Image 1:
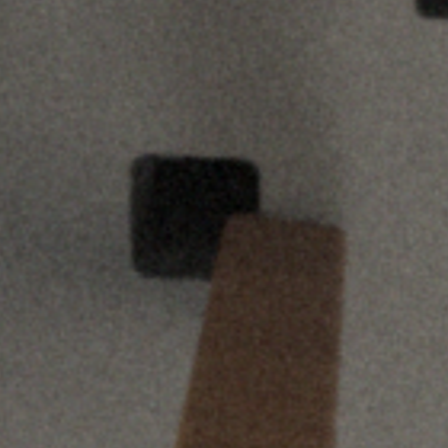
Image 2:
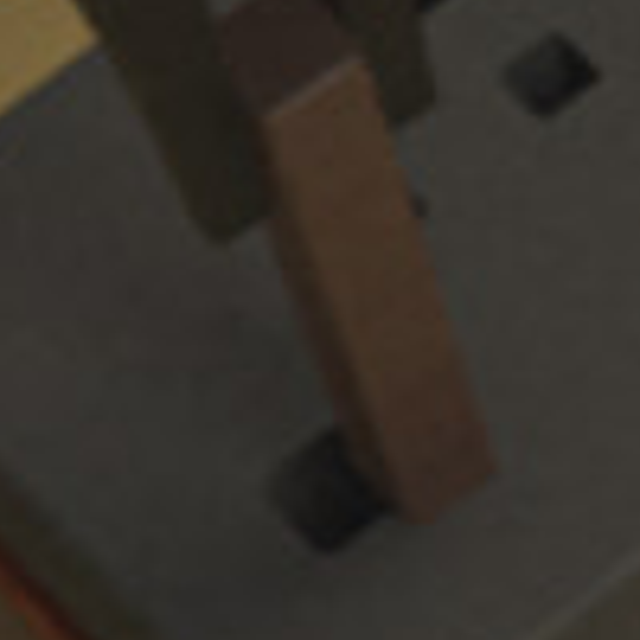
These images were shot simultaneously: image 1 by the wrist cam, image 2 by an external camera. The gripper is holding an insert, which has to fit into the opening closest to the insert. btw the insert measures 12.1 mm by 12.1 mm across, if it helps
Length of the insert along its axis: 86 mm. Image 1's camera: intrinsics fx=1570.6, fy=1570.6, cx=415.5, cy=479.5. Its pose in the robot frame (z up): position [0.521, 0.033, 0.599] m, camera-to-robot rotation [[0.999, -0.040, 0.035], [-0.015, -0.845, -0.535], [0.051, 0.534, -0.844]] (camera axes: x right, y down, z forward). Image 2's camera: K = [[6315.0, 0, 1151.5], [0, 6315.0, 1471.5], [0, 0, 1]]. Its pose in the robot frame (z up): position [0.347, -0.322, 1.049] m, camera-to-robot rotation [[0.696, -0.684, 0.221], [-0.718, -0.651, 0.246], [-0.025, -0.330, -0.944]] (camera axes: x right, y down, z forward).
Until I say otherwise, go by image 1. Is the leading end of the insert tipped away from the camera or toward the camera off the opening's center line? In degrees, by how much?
Toward, 5°
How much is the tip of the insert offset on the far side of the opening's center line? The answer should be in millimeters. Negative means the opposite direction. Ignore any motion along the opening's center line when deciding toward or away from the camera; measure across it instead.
4.0
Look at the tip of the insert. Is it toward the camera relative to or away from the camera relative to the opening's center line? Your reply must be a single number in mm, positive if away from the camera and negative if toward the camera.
4.0
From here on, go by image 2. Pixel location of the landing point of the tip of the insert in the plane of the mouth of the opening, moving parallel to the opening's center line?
x=427, y=468
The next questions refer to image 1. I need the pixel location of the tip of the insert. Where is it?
x=282, y=274
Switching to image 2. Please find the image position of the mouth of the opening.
x=335, y=487
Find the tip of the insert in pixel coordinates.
x=426, y=464
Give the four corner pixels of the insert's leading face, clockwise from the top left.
x=352, y=456, x=439, y=396, x=500, y=471, x=413, y=532
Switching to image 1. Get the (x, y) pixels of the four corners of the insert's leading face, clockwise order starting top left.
x=230, y=214, x=345, y=229, x=332, y=331, x=221, y=317
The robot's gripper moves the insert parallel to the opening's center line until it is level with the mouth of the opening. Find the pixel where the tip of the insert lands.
x=282, y=271
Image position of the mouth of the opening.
x=195, y=219
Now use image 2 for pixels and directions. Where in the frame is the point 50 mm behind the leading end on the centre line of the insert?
x=343, y=232
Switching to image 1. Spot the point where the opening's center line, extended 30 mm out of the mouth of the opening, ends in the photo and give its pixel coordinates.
x=170, y=335
